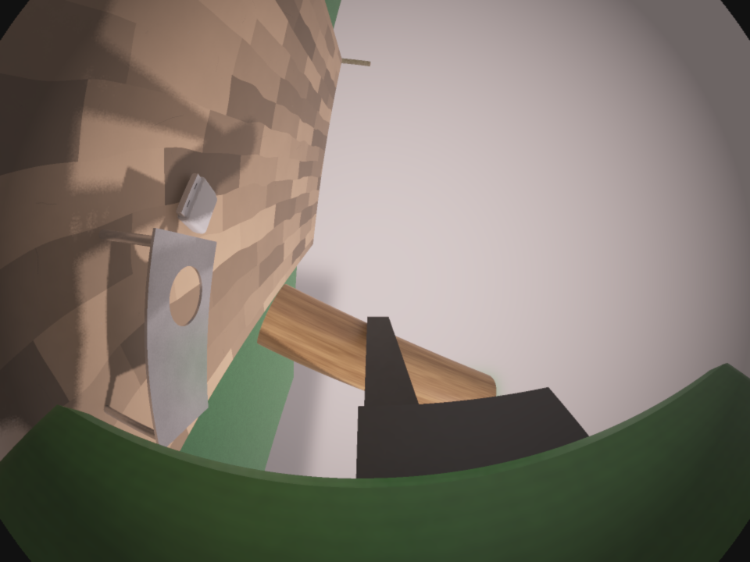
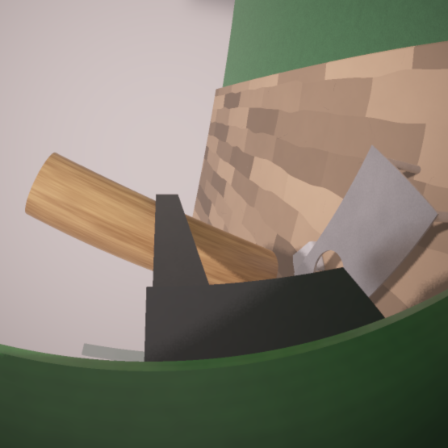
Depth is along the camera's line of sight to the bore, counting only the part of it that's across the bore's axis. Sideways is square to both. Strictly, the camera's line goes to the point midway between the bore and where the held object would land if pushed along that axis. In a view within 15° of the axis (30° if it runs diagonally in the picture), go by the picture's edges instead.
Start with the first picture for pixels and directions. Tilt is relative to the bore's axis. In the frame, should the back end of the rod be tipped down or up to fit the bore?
up

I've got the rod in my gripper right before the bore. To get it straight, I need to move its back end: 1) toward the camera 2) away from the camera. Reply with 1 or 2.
1
